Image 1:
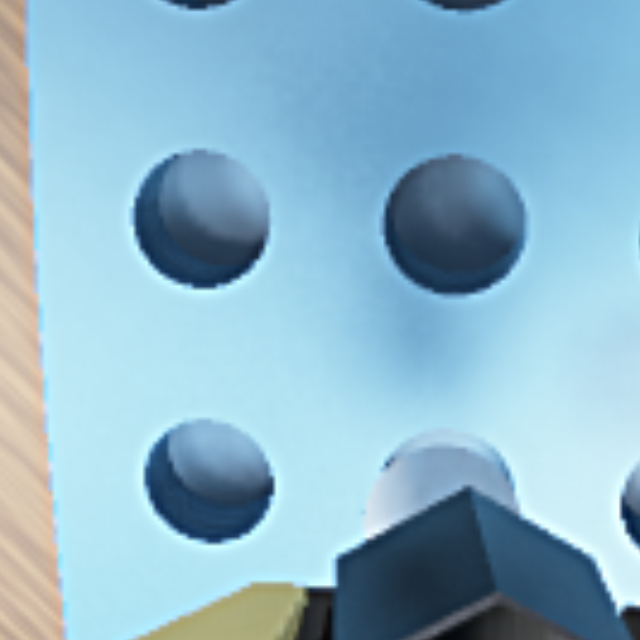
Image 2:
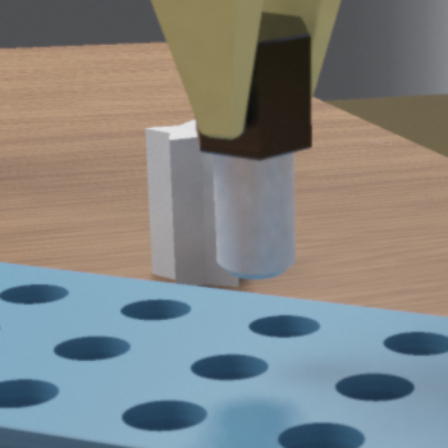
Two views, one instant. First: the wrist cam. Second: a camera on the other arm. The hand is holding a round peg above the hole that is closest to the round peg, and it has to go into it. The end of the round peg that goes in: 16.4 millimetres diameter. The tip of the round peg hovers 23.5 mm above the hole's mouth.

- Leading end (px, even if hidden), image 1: (440, 513)
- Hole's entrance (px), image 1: (446, 493)
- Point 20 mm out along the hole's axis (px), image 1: (437, 559)
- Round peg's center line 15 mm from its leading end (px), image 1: (451, 566)
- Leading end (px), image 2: (256, 267)
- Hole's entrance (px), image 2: (229, 367)
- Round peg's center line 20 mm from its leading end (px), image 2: (254, 178)
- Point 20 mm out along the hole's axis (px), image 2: (227, 279)
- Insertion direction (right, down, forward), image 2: [-0.03, 0.93, 0.37]
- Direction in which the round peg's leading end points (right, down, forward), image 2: [-0.04, 0.87, 0.49]
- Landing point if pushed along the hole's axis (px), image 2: (259, 371)
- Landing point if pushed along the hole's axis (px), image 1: (450, 439)
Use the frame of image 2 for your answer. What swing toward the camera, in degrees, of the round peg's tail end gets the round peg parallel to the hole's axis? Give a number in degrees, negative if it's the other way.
-7.5
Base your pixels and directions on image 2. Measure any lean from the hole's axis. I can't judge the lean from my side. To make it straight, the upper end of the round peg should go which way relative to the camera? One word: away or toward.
away
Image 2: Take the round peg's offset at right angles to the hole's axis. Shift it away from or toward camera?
Away
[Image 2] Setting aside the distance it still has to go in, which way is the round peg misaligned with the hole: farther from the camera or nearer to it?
Nearer
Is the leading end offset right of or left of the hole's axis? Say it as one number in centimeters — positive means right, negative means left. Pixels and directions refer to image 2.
+0.6
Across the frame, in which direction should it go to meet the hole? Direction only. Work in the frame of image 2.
left
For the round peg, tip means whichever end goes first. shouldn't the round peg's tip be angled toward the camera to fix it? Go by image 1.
yes
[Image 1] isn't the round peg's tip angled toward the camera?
no
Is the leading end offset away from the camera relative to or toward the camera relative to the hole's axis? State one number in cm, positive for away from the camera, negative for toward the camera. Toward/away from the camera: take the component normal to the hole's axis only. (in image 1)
-0.7
